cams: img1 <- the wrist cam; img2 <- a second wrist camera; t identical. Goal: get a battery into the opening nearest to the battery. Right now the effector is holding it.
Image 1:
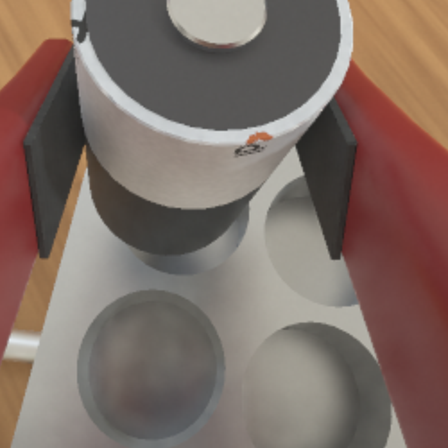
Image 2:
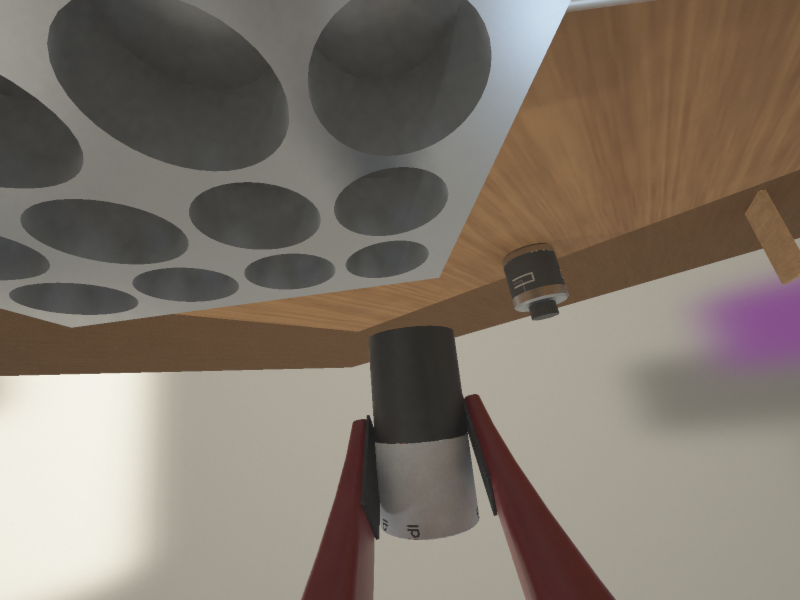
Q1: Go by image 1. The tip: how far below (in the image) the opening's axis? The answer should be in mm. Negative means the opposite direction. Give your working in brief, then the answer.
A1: Tip at [167, 177], opening at [182, 206]
Gap along the axis ≈ 26.4 mm
Pushed straight in, it lands at [166, 216]
Its miss has a component of 9.6 px down in the image
Scale that way ≈ 4.71 px/mm
Offset = 9.6 / 4.71 = 2.0 mm
Final answer: 2.0
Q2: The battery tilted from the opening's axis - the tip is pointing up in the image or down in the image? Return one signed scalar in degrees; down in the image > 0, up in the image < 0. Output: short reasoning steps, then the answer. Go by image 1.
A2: Tip at [167, 177]
50 mm back along its center line: [215, 10]
If it were straight, that would be at [172, 9]
The difference has a component of 0.7 px up in the image
At about 9.37 px/mm, that's 0.7 / 9.37 = 0.1 mm
Its tail end leans asin(0.1 / 50) = 0° that way
Final answer: 0
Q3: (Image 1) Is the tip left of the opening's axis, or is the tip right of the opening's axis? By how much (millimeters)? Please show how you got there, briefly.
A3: Tip at [167, 177], opening at [182, 206]
Gap along the axis ≈ 26.4 mm
Pushed straight in, it lands at [166, 216]
Its miss has a component of 15.8 px left
Scale that way ≈ 4.81 px/mm
Offset = 15.8 / 4.81 = 3.3 mm
Final answer: left, 3.3 mm
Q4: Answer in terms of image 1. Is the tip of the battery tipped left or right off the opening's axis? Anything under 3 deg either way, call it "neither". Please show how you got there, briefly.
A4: Tip at [167, 177]
50 mm back along its center line: [215, 10]
If it were straight, that would be at [172, 9]
The difference has a component of 43.7 px right
At about 11.05 px/mm, that's 43.7 / 11.05 = 4.0 mm
Its tail end leans asin(4.0 / 50) = 5° that way, so its tip points left
Final answer: left
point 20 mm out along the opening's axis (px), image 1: [186, 177]
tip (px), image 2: [410, 334]
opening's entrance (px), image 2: [387, 261]
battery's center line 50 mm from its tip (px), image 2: [429, 520]
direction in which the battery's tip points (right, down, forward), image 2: [-0.09, -0.96, 0.27]
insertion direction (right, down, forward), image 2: [-0.17, -0.94, 0.28]
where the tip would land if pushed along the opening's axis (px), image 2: [396, 256]
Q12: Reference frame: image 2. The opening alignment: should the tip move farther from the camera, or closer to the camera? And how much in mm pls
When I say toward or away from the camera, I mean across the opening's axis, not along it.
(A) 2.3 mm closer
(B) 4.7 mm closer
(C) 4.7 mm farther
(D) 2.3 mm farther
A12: D
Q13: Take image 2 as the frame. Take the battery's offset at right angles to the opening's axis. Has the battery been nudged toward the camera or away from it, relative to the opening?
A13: Toward it
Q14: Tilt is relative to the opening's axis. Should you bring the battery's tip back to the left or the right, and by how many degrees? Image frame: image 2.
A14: The left, 5°
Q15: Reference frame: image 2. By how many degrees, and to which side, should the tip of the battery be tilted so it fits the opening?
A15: 5° to the left
